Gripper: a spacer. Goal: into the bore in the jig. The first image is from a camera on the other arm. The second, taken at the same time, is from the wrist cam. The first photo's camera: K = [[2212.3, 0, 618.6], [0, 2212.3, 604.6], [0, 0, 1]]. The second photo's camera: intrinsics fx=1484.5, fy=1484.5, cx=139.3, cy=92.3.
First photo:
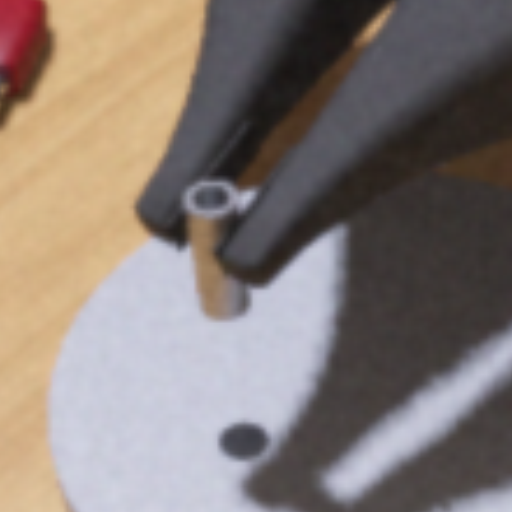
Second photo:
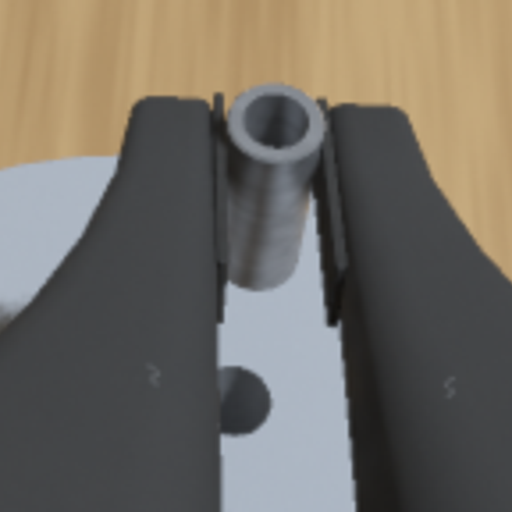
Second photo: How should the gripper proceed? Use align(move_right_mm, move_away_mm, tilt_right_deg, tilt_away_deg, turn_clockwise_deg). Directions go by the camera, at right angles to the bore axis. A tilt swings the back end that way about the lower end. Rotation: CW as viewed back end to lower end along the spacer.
align(0.1, -0.1, 0, 0, 0)
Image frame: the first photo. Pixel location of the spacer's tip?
(224,302)
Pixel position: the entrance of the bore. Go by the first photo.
(243,440)
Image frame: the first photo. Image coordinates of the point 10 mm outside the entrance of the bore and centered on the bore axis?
(236,385)
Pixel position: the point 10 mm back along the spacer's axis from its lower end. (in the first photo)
(216,238)
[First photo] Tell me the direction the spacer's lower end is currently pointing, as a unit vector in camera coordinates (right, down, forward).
[-0.05, 0.61, 0.79]
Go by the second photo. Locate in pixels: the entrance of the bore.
(233,400)
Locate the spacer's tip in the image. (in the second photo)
(255,253)
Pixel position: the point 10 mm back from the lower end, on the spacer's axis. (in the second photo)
(267,175)
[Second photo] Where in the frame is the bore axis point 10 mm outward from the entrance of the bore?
(242,345)
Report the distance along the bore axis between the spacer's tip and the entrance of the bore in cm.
2.4 cm
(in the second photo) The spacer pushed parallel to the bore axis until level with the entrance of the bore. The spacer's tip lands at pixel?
(232,399)
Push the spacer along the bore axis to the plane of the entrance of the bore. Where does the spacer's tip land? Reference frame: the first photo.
(243,441)
